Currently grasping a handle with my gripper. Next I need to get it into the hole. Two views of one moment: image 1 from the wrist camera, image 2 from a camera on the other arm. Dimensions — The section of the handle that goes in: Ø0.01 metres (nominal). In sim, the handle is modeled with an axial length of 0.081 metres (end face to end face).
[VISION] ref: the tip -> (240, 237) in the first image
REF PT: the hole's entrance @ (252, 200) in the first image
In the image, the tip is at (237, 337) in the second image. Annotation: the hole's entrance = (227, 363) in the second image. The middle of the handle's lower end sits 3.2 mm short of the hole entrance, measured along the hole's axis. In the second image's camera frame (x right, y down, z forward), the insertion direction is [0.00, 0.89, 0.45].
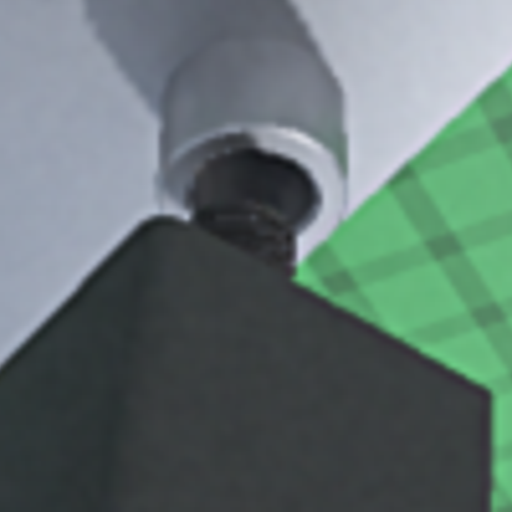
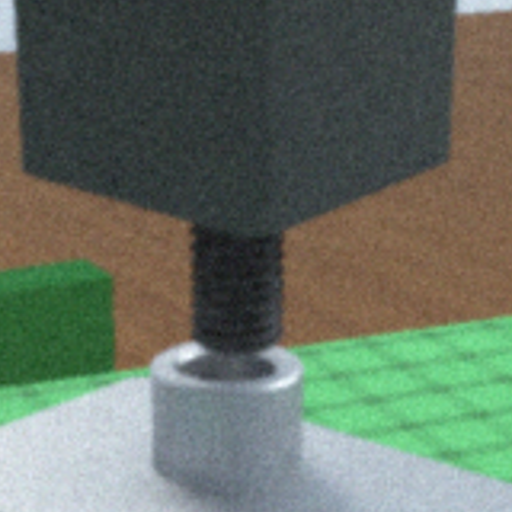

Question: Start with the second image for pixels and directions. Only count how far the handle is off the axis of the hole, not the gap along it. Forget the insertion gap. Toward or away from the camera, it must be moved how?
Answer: Away from the camera
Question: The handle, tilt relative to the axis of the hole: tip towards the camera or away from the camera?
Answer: away
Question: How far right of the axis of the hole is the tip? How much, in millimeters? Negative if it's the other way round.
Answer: +1.1
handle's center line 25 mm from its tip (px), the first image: (210, 475)
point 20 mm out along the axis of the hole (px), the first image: (250, 381)
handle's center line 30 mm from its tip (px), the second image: (237, 48)
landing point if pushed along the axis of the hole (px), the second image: (237, 367)
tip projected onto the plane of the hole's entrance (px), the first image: (241, 210)
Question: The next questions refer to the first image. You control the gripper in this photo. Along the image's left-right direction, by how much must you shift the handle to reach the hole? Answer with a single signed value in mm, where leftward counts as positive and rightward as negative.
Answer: -1.0 mm
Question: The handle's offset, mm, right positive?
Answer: -1.0 mm
